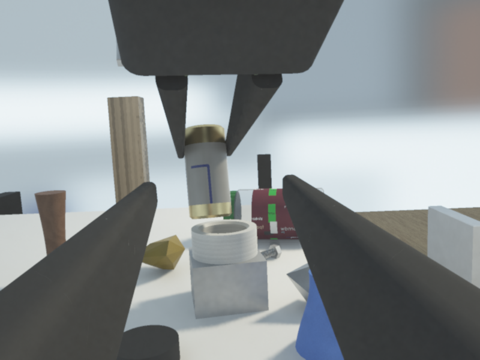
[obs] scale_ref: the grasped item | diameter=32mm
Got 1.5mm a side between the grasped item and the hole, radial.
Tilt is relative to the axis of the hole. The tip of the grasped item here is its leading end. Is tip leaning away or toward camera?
toward
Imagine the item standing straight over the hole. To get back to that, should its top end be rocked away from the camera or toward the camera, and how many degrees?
Toward the camera, 11 degrees.
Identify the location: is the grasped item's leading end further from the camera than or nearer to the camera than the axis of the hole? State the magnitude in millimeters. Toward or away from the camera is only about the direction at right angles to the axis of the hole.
Hard to tell from this view: somewhere between 12 mm nearer and 2 mm further. A closer look or another angle would help.
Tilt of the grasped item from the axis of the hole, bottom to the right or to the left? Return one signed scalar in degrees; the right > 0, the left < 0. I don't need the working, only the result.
2
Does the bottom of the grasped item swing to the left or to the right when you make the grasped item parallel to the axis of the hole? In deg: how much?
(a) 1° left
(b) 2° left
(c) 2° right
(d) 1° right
b
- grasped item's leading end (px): [210, 217]
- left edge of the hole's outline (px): [200, 228]
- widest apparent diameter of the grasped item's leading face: 37 px
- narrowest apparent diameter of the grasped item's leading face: 1 px
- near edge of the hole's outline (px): [224, 232]
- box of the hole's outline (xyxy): [200, 221, 246, 232]
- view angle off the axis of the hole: 76°
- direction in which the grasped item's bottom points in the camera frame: [0.09, 0.99, -0.06]
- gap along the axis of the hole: 8 mm
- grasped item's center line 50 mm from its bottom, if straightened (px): [207, 151]
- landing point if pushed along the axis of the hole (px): [211, 227]
